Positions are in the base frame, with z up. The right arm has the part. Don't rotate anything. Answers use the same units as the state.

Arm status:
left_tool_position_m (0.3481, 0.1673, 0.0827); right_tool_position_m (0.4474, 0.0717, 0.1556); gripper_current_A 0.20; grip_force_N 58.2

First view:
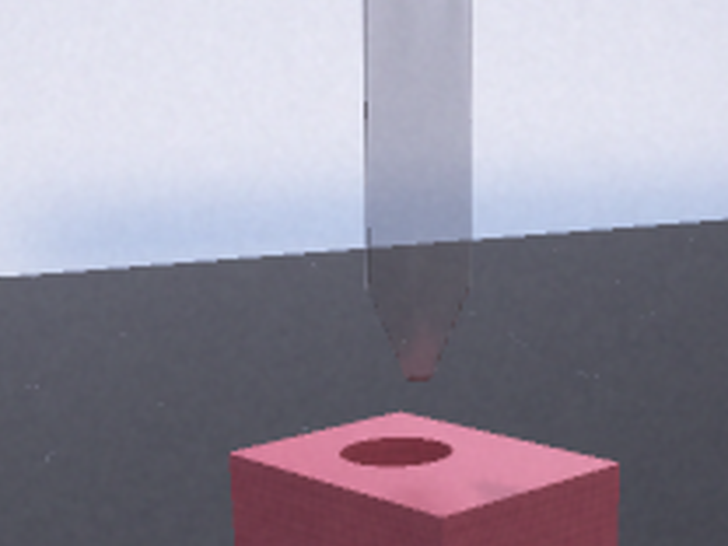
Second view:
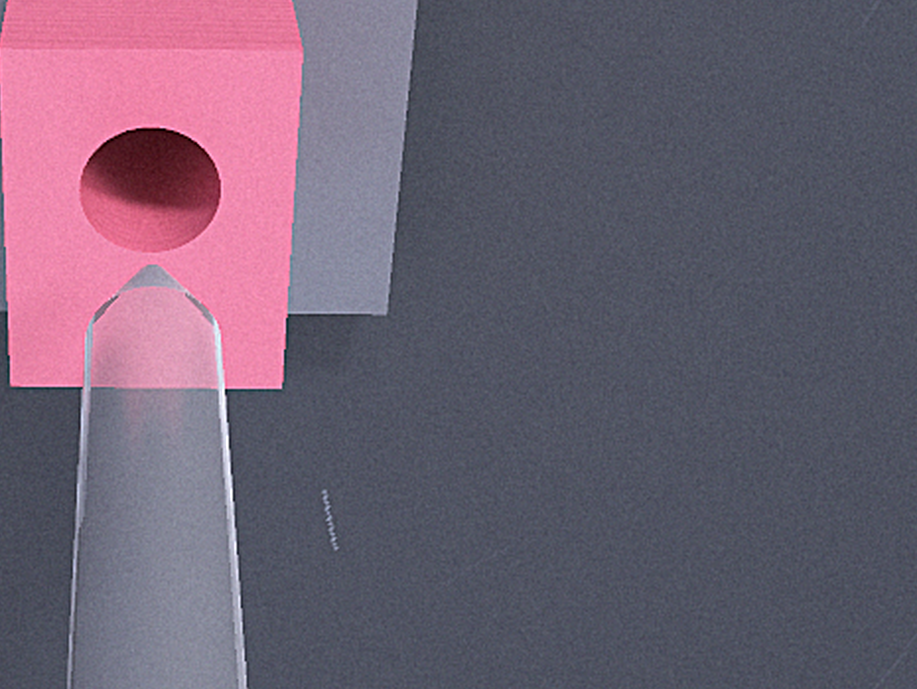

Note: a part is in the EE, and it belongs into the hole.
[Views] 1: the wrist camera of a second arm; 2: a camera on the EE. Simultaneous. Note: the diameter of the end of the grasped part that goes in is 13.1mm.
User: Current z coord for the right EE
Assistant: 0.1556 m
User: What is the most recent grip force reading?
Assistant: 58.2 N
